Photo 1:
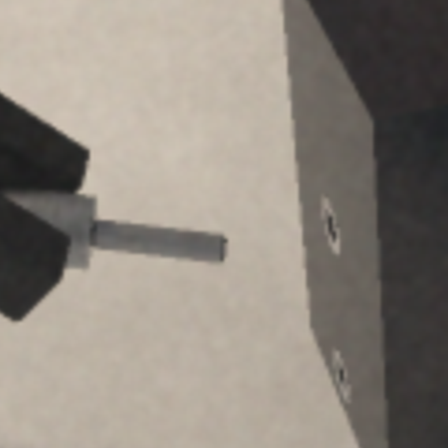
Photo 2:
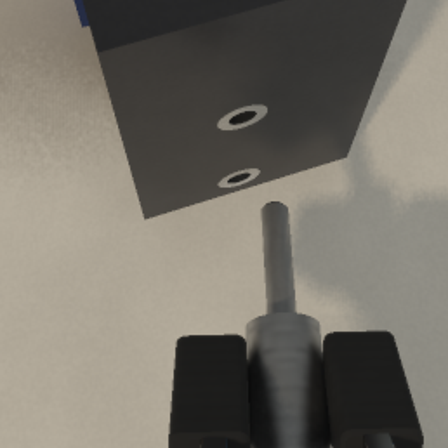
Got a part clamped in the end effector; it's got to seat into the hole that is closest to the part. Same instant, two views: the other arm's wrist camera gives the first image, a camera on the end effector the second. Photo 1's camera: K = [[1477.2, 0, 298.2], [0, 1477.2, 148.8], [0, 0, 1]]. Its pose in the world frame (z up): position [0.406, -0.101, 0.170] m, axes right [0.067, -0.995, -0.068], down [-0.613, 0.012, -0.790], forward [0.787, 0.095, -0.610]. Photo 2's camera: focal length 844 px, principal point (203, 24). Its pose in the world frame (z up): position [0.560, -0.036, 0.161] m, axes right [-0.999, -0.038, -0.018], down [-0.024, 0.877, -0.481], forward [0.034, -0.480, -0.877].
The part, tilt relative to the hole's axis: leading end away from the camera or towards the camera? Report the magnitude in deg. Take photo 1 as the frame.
Towards, 4°
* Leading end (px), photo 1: (225, 249)
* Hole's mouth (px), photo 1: (331, 225)
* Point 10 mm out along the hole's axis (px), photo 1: (260, 242)
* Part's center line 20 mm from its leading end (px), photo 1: (77, 231)
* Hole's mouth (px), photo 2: (242, 117)
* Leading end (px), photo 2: (274, 206)
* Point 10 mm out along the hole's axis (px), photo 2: (263, 176)
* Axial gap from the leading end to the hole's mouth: 14.8 mm
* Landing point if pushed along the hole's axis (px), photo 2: (242, 117)
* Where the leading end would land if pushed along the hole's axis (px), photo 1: (331, 224)
